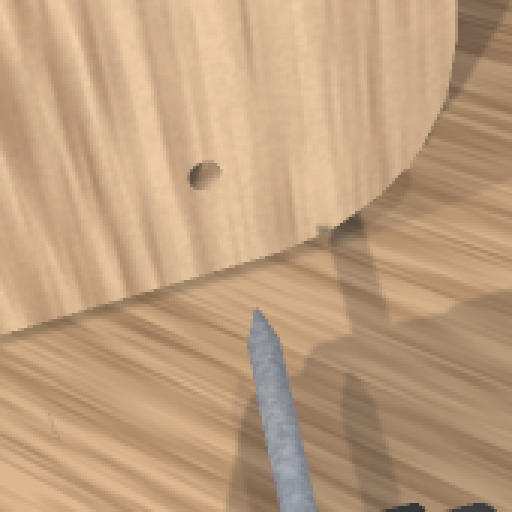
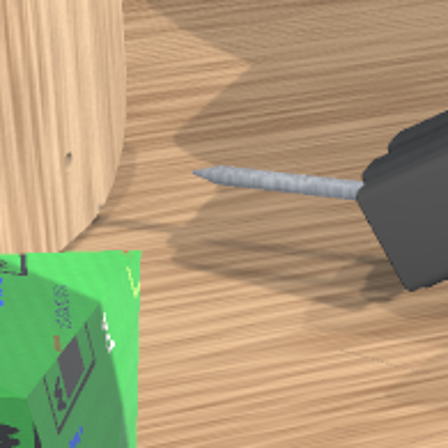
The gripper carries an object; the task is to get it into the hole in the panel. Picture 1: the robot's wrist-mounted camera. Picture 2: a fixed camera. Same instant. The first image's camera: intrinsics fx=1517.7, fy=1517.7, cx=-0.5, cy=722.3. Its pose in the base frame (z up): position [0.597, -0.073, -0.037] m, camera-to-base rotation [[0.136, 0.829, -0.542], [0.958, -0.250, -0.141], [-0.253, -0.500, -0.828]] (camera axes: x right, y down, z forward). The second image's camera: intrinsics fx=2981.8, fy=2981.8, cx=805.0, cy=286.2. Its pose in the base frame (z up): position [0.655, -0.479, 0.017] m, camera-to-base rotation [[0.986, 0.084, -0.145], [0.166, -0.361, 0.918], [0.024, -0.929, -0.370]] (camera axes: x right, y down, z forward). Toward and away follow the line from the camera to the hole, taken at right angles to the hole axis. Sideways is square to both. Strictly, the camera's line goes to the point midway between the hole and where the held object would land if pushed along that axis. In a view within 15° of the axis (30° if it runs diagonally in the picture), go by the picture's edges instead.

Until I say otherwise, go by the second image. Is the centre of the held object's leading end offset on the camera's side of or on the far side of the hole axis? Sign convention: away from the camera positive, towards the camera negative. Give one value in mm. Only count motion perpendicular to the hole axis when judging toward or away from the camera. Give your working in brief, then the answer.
The second image: tip at x=192, y=172, hole at x=68, y=163
The first image: tip at x=256, y=310, hole at x=204, y=175
Let g be the gap along the axis, d the offset away from the second image's camera, and s the offset downward in the second image
s ≈ -0.2 mm
In the second image it looks 18.8 mm out along the axis: 0.92 g + 0.38 d = 18.8
In the first image it looks 0.6 mm across the axis (right is positive): 0.89 d - 0.46 s = 0.6
Solving: g = 20.2 mm, d = 0.6 mm
So: +0.6

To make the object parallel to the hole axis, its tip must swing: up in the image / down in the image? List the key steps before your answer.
Tip at x=192, y=172
20 mm back along its center line: x=311, y=185
If it were straight, that would be at x=315, y=182
The difference has a component of 3.7 px down in the image
At about 6.45 px/mm, that's 3.7 / 6.45 = 0.6 mm
Its rear end leans asin(0.6 / 20) = 2° that way, so its tip points up in the image
So: down

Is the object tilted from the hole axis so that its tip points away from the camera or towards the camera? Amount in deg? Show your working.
Tip at x=192, y=172
20 mm back along its center line: x=311, y=185
If it were straight, that would be at x=315, y=182
The difference has a component of 2.9 px towards the camera
At about 2.0 px/mm, that's 2.9 / 2.0 = 1.4 mm
Its rear end leans asin(1.4 / 20) = 4° that way, so its tip points away from the camera
So: 4° away
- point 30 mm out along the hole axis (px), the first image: x=274, y=387
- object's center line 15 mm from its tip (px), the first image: x=281, y=430
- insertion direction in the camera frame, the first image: [-0.14, -0.83, 0.54]
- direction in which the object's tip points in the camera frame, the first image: [-0.06, -0.85, 0.53]
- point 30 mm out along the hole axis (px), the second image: x=251, y=178
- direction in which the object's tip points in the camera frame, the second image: [-0.97, -0.11, 0.22]
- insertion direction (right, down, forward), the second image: [-0.99, -0.08, 0.15]
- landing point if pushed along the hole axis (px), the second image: x=70, y=162
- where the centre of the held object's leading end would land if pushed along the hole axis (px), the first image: x=210, y=173

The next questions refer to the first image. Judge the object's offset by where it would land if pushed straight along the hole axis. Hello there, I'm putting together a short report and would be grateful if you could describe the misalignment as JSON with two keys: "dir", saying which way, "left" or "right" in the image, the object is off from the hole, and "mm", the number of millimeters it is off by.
{"dir": "right", "mm": 0.6}

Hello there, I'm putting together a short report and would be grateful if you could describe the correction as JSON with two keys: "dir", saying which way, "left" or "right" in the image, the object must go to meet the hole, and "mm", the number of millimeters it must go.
{"dir": "left", "mm": 0.6}
